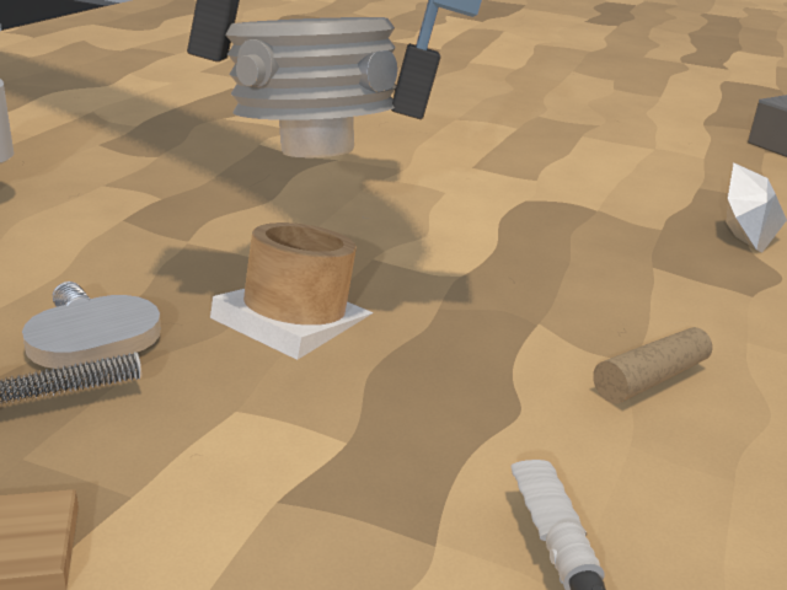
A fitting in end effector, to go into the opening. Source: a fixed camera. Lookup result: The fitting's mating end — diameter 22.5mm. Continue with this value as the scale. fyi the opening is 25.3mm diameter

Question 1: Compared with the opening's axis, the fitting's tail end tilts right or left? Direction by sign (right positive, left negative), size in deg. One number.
-12

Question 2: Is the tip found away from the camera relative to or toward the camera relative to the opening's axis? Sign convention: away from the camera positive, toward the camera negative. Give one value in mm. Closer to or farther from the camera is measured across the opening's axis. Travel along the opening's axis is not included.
-2.8

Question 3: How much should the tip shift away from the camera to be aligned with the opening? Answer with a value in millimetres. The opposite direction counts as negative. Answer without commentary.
2.8

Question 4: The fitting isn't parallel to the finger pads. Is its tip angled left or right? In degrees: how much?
Right, 17°
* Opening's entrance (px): (304, 238)
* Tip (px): (318, 151)
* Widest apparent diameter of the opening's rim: 79 px
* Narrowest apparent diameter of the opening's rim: 22 px
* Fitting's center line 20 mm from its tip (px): (314, 84)
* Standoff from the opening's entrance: 29.1 mm
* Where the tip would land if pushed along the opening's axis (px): (304, 240)
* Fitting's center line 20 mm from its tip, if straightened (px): (328, 85)
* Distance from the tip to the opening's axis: 2.8 mm
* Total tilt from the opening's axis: 12°
